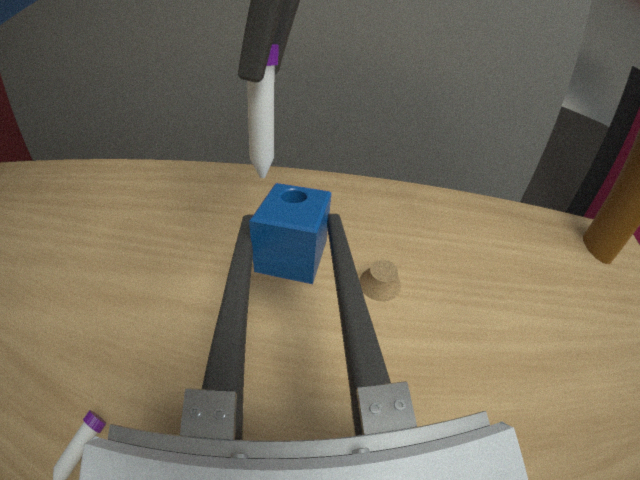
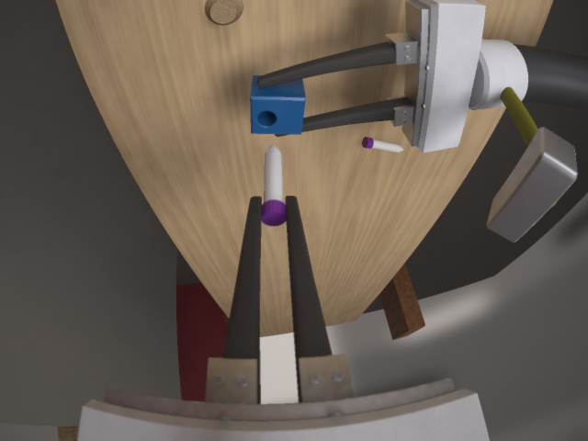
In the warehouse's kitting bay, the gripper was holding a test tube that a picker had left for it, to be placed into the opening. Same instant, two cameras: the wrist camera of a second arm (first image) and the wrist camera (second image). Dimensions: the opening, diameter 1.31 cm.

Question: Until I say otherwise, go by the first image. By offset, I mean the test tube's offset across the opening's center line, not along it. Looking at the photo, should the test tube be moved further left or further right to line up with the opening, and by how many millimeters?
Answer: Further right, 15 mm

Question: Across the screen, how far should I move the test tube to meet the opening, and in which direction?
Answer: 15 mm to the right

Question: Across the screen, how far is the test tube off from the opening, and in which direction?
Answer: 15 mm to the left
